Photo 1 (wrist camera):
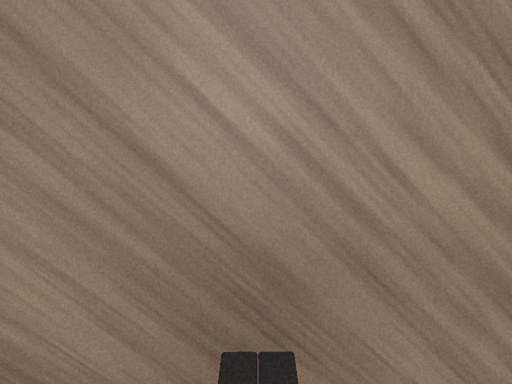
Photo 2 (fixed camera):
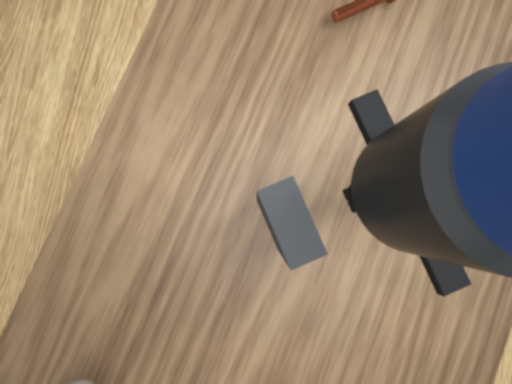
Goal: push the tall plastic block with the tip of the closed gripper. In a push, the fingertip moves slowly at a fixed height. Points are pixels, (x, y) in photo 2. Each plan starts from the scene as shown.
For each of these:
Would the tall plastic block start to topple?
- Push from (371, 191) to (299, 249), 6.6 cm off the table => Yes.
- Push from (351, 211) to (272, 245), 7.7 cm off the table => Yes.
